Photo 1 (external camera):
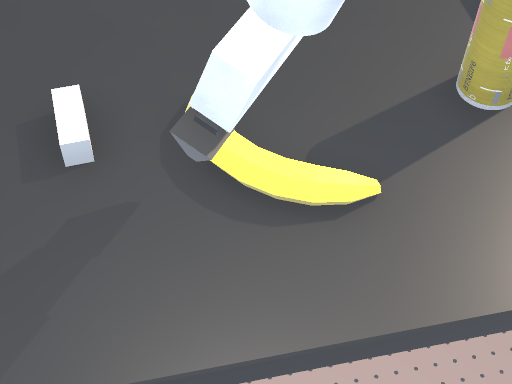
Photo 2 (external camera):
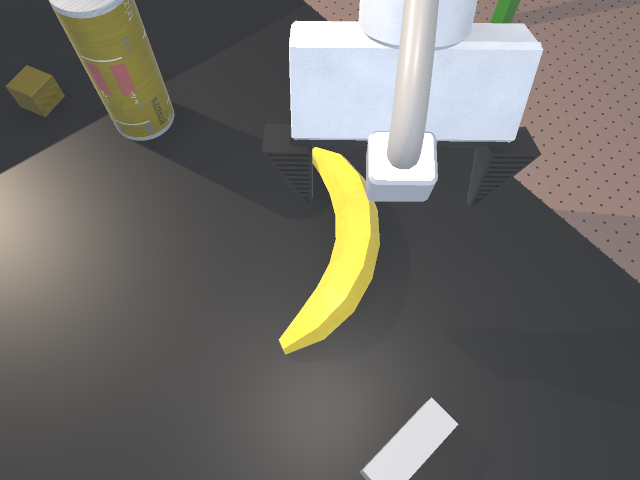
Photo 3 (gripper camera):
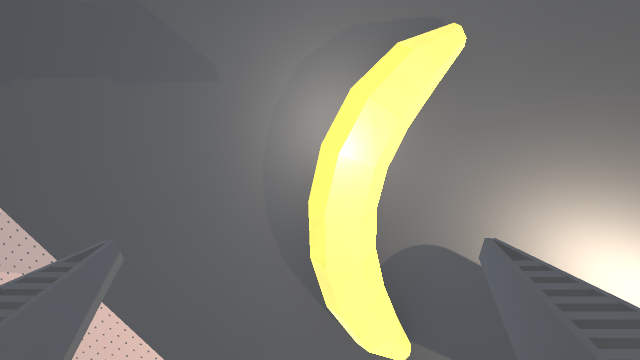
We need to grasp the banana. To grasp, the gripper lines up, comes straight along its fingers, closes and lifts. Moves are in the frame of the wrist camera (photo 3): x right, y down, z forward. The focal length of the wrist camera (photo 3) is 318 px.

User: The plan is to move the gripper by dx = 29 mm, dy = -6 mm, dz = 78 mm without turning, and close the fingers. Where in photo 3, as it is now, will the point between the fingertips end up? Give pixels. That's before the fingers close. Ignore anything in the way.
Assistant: (362, 205)

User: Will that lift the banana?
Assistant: Yes

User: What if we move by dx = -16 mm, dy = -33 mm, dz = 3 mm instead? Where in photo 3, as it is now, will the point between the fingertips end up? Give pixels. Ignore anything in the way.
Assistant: (241, 131)

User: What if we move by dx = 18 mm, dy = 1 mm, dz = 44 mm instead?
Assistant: (347, 227)

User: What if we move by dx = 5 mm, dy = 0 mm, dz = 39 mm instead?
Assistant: (316, 227)

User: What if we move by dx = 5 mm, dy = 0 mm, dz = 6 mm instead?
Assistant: (313, 244)

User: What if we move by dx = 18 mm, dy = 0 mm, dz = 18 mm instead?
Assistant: (353, 236)

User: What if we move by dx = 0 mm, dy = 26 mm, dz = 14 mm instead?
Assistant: (299, 319)

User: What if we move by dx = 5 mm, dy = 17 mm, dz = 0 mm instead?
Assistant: (315, 312)
